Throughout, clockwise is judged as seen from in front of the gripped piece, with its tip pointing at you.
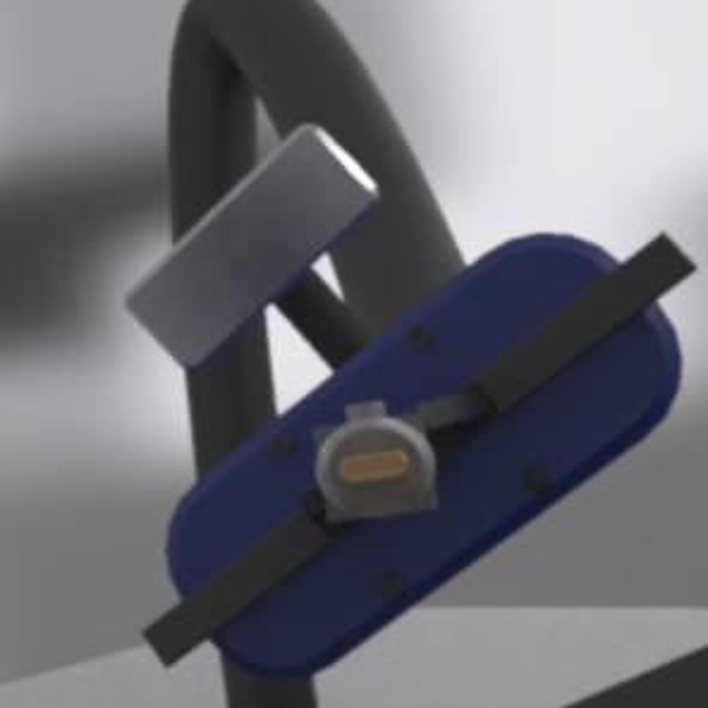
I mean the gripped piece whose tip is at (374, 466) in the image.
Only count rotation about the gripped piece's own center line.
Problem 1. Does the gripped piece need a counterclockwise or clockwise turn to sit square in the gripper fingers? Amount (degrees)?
counterclockwise, 29.3 deg
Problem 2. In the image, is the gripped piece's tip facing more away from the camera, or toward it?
toward
